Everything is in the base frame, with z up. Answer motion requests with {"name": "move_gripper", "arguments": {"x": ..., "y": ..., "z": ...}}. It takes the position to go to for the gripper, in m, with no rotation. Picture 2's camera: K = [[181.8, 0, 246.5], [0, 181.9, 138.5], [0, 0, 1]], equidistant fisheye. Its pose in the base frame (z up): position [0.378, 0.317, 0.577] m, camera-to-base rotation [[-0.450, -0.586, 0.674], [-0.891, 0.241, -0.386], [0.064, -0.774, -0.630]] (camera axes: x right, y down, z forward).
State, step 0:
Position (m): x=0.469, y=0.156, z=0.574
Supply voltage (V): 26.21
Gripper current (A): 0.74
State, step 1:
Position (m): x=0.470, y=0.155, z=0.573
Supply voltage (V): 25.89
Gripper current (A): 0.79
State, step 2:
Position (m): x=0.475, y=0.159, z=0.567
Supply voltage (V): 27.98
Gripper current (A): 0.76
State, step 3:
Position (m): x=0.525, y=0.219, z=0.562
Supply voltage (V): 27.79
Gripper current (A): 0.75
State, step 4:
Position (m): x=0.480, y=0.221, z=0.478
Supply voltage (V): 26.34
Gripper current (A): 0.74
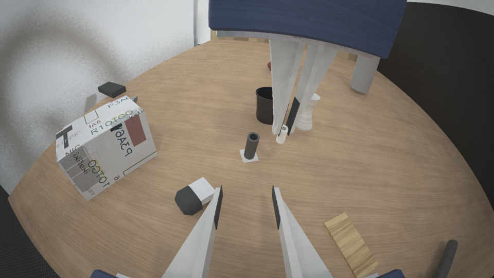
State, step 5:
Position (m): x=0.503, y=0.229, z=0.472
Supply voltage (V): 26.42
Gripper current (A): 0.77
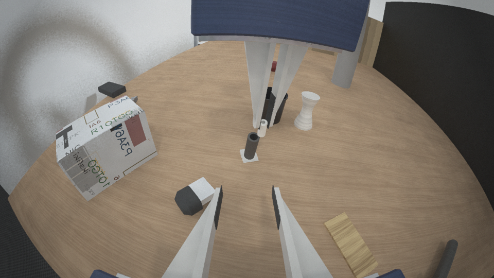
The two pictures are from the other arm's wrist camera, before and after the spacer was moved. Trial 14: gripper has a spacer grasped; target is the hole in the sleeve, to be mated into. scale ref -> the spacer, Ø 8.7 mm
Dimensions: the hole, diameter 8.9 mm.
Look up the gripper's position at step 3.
x=0.525, y=0.219, z=0.562
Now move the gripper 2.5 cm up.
{"name": "move_gripper", "arguments": {"x": 0.503, "y": 0.229, "z": 0.497}}
